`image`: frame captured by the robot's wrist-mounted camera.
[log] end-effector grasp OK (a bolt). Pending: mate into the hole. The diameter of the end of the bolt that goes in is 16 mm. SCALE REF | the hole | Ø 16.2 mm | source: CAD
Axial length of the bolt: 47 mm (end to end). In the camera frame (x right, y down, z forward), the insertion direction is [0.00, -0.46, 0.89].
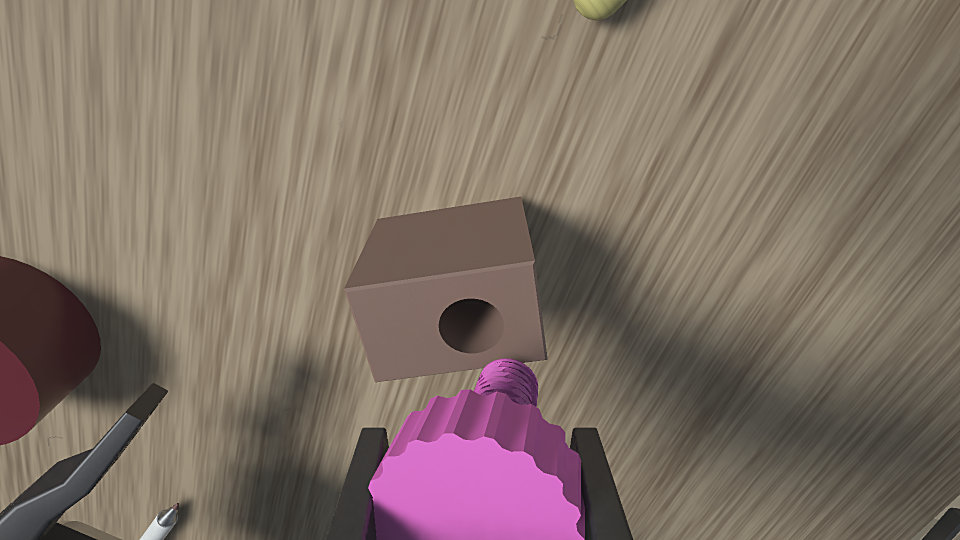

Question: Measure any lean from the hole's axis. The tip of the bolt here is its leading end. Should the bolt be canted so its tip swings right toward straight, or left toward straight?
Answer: Left
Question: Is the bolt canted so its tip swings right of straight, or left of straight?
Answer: Right
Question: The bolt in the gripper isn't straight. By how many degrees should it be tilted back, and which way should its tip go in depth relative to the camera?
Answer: 9°, tip toward the camera
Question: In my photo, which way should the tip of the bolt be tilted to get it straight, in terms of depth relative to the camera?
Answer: Toward the camera
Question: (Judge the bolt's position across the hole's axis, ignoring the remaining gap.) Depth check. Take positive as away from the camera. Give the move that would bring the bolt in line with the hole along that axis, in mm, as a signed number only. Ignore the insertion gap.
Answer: -17
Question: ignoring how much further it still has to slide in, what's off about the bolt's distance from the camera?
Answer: it's too far
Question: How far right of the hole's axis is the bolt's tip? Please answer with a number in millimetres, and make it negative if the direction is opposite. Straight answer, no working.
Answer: 9
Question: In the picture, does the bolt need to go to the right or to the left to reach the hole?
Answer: It needs to go to the left.
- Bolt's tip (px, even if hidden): (508, 384)
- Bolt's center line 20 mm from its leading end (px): (496, 431)
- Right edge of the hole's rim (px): (504, 325)
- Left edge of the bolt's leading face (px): (481, 382)
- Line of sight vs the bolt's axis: 32 degrees
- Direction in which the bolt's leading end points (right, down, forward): [0.19, -0.32, 0.93]
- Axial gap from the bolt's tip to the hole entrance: 2 mm
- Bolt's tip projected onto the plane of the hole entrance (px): (508, 379)
